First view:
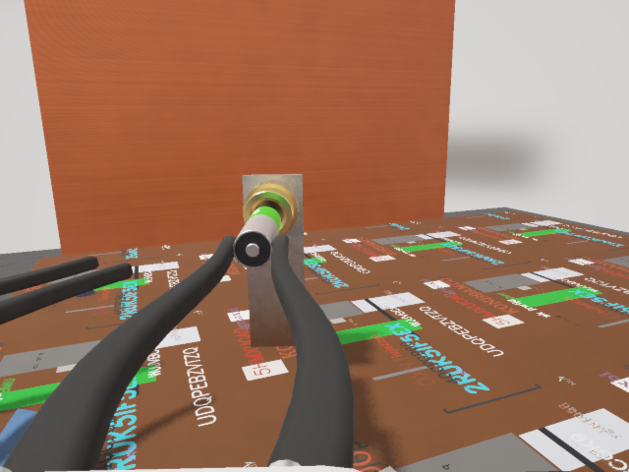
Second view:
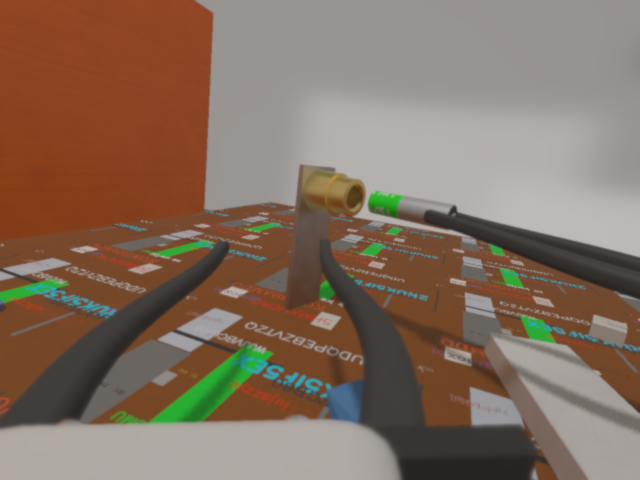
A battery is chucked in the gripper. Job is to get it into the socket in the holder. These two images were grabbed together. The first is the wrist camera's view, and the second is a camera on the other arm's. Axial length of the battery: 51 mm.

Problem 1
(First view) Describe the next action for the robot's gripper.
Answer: It's lined up and straight, so slide it straight in.
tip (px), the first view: [265, 221]
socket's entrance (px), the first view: [268, 215]
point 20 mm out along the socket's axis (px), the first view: [264, 224]
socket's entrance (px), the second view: [355, 198]
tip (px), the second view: [373, 201]
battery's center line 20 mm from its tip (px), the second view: [402, 207]
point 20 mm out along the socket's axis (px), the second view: [381, 203]
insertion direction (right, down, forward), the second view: [-0.74, -0.24, 0.62]
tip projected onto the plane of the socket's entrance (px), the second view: [355, 198]
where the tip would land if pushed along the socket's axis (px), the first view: [268, 215]
